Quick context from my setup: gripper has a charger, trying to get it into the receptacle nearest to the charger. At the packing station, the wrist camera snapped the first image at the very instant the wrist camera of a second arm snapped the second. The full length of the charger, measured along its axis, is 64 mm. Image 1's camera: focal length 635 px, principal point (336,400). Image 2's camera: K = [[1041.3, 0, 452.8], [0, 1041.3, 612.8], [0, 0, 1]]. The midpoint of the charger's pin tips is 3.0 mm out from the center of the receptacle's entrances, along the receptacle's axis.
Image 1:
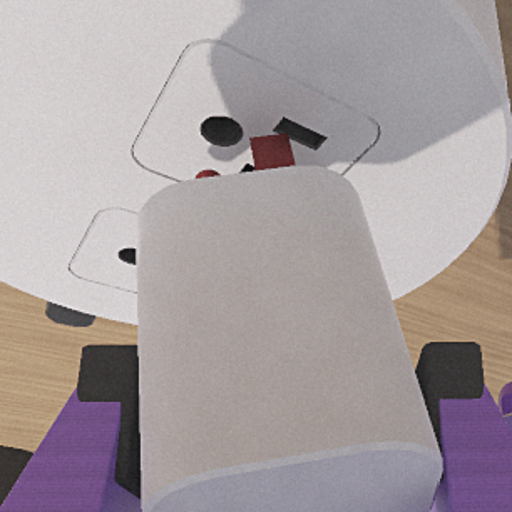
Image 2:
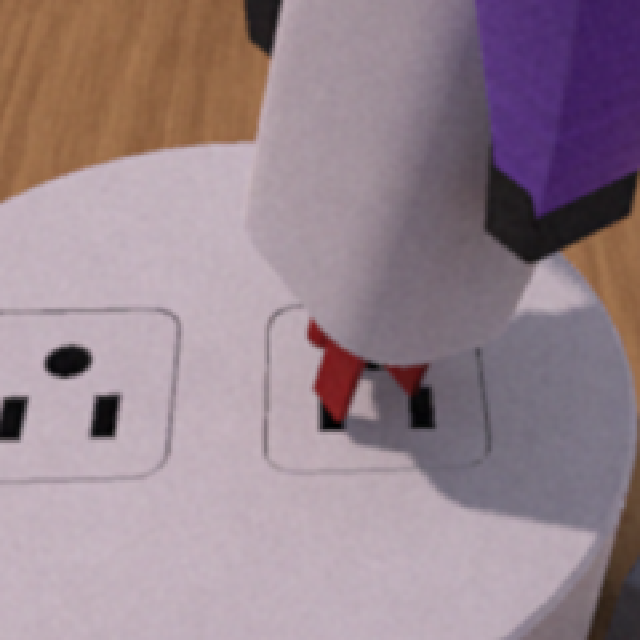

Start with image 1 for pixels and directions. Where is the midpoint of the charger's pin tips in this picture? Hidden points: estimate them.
(243,174)
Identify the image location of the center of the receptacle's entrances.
(254,145)
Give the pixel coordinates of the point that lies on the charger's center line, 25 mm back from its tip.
(260,280)
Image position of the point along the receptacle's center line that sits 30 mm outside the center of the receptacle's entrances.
(250,305)
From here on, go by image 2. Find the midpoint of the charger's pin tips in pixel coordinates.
(344,368)
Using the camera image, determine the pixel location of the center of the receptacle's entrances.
(375,382)
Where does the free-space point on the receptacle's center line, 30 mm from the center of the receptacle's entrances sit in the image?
(369,201)
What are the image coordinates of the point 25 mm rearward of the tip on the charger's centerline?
(393,223)
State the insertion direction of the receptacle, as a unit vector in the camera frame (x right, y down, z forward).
[-0.04, 0.54, 0.84]
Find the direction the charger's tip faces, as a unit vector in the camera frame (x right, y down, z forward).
[-0.32, 0.53, 0.78]
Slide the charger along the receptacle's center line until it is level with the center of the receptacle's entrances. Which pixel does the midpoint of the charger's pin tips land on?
(345,383)
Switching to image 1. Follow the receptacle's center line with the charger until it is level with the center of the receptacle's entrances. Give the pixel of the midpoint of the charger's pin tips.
(243,160)
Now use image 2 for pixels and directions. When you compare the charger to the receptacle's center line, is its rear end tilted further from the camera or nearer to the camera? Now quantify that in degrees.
0.1° nearer
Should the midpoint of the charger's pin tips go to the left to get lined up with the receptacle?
no
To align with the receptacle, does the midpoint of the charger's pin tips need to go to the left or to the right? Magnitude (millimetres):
4.3 mm right
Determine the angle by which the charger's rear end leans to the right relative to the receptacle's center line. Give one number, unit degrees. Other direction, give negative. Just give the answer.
16.6
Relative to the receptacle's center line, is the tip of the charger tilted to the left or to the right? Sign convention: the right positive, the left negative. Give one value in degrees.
-16.6
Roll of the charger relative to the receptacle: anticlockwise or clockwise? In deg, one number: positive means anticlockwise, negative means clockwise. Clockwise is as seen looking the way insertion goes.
33.9
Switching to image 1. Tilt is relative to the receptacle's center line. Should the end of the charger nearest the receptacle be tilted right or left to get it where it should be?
right
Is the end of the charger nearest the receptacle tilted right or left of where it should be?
left
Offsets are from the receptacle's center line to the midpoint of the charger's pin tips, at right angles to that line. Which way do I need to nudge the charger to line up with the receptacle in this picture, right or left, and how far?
Right, 1.7 mm
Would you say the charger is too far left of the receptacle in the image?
Yes
